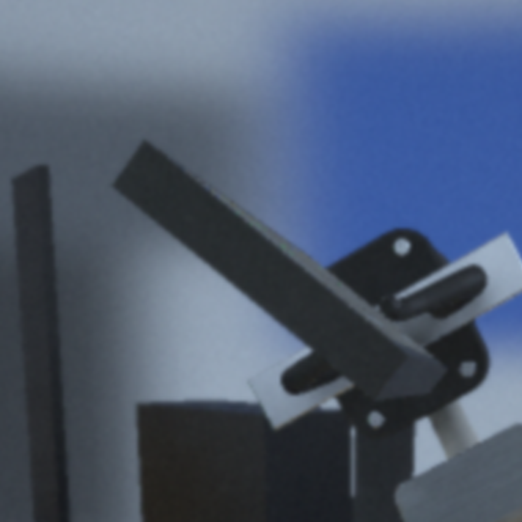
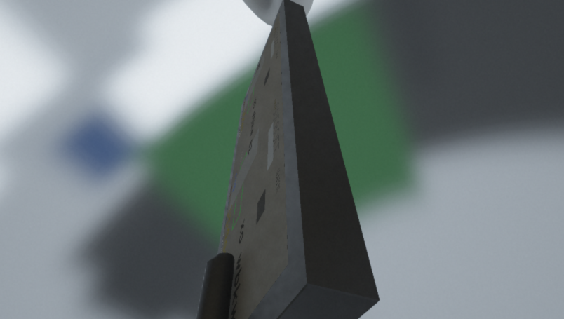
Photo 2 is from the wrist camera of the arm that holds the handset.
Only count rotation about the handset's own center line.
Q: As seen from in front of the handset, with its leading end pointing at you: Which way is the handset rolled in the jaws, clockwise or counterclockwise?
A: counterclockwise
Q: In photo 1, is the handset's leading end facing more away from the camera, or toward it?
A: toward
